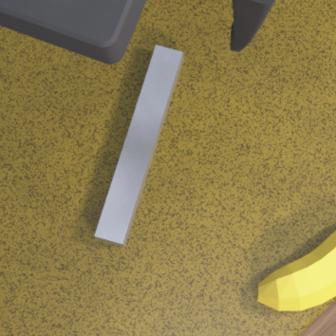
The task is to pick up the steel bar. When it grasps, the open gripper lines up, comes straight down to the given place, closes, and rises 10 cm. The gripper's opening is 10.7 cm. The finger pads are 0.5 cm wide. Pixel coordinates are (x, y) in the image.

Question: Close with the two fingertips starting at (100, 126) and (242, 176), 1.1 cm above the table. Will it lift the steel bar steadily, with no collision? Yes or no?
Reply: Yes
